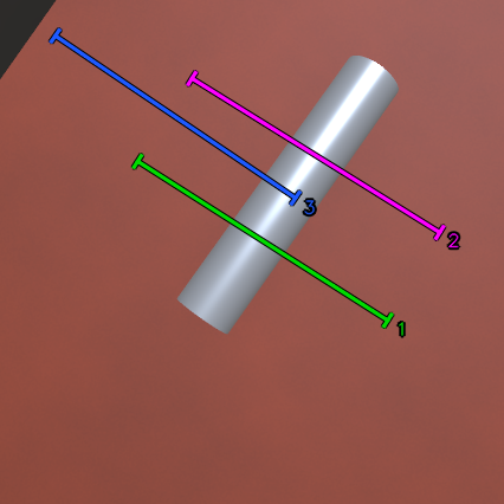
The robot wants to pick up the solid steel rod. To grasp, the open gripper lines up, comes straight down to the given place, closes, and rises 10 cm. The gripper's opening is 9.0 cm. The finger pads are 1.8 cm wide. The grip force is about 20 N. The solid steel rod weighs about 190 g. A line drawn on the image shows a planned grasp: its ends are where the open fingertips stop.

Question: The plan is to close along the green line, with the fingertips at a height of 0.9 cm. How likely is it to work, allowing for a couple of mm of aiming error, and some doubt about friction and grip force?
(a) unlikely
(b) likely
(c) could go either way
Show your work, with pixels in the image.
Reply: Open fingertips: (137, 161) and (387, 320)
Way in: clear.
The fingers overlap it by 1.0 cm from their tips.
Width at the pads: 1.8 cm
Once gripped, the pads press on it head-on.
Weight: about 190 g
Center of mass: (289, 193), 1.6 cm horizontally from the middle of where it's gripped
The pads can hold that.
Answer: b
